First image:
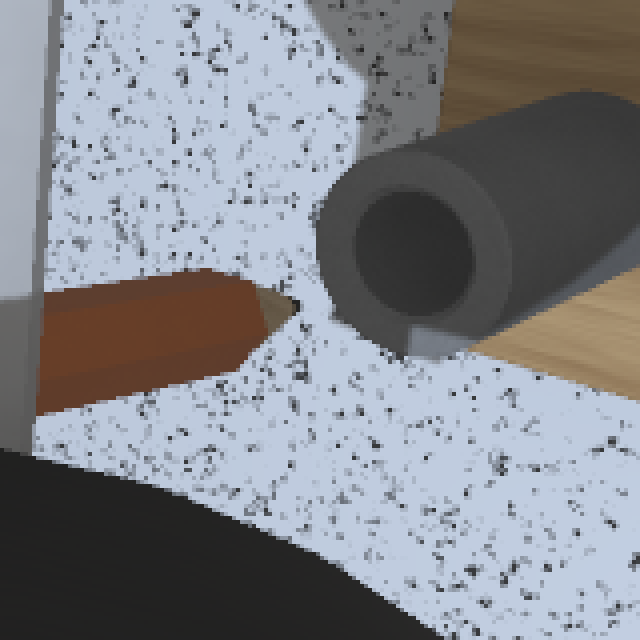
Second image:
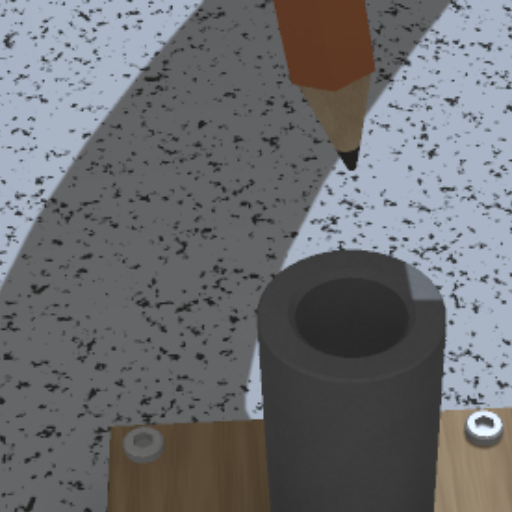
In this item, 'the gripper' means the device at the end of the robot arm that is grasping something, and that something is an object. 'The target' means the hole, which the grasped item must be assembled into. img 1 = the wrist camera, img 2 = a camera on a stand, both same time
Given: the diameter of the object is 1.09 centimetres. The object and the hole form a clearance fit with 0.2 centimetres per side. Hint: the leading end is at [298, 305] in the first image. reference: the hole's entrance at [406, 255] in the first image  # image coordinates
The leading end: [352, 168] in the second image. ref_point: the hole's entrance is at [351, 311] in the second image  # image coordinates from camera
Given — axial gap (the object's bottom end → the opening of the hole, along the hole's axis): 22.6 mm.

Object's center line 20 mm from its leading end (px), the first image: [189, 325]
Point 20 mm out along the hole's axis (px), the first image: [305, 296]
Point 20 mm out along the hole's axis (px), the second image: [351, 190]
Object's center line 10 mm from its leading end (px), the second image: [338, 96]
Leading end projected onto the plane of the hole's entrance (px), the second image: [352, 306]
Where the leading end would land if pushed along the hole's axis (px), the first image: [414, 258]
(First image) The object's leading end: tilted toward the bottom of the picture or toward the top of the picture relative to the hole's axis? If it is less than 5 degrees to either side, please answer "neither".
Down
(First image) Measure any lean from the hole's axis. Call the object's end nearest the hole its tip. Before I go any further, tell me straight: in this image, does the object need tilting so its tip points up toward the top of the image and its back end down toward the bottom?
Yes
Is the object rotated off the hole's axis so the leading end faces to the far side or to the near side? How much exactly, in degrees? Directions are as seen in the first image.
7 degrees to the far side
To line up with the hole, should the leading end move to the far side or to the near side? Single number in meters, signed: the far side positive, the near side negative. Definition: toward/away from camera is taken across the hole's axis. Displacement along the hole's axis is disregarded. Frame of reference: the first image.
0.0007
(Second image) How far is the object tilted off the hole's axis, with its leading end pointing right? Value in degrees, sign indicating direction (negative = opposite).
9
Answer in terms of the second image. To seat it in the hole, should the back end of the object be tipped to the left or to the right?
right
